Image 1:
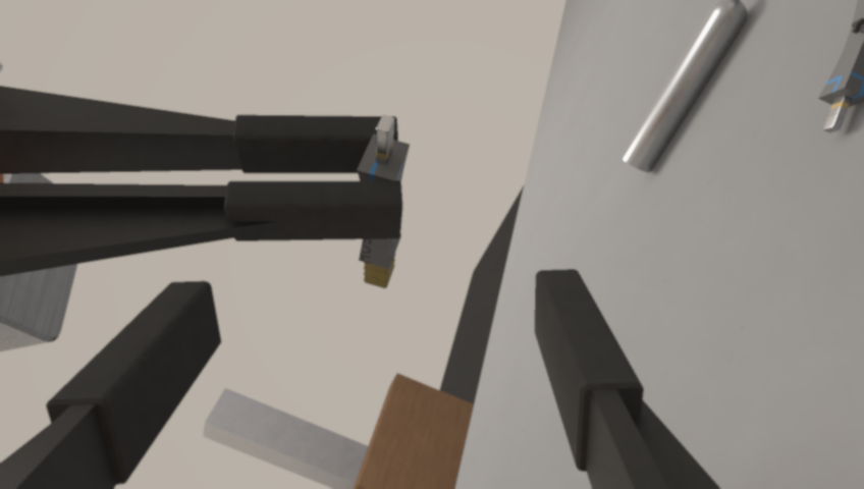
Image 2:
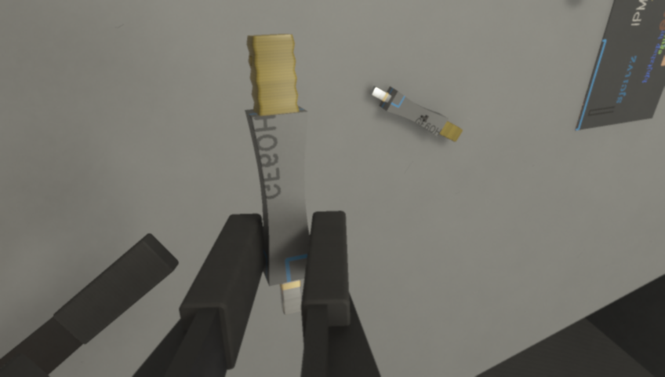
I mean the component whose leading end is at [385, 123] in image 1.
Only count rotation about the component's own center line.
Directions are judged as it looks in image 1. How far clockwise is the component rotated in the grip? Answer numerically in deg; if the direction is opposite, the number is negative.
19.9
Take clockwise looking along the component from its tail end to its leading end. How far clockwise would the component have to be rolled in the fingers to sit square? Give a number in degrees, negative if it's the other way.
19.9
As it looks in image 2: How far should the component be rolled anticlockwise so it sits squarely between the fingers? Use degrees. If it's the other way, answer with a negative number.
-19.9
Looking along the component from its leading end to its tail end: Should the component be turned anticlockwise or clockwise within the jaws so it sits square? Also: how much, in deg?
anticlockwise, 19.9 degrees
